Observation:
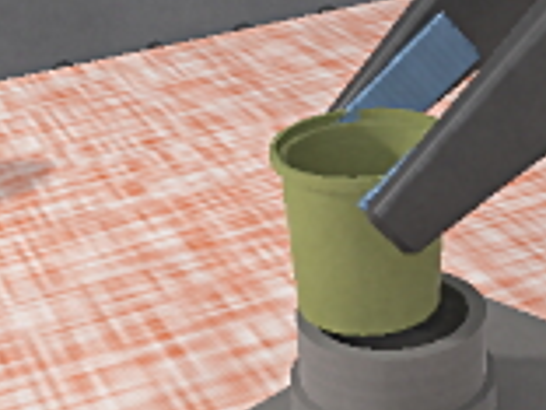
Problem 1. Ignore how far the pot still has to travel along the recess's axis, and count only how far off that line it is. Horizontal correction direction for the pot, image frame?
right

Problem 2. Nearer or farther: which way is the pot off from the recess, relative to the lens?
Farther

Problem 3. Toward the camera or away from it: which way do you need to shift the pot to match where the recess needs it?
Toward

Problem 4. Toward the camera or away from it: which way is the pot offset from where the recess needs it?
Away
